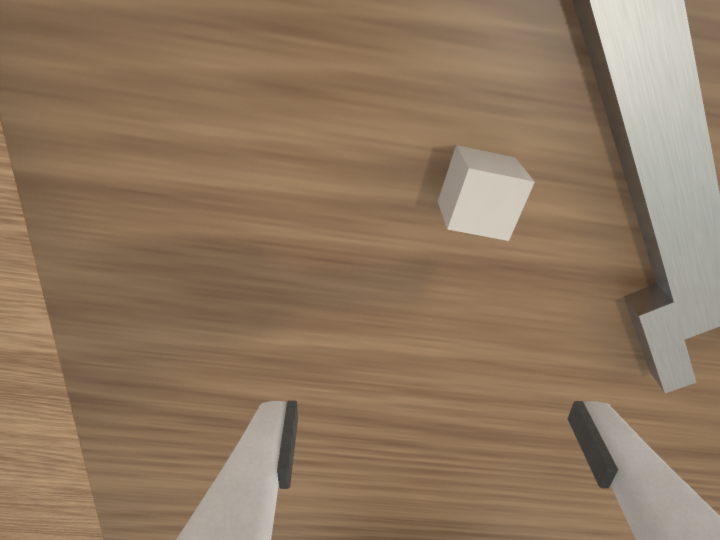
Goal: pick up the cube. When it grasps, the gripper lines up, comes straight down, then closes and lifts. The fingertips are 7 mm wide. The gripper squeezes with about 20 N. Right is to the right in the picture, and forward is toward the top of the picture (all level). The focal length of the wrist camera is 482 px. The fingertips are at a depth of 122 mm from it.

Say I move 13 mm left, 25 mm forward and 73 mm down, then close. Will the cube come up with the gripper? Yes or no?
No

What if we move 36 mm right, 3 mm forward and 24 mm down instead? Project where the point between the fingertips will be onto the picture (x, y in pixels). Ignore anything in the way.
(547, 335)

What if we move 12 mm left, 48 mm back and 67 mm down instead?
(374, 361)
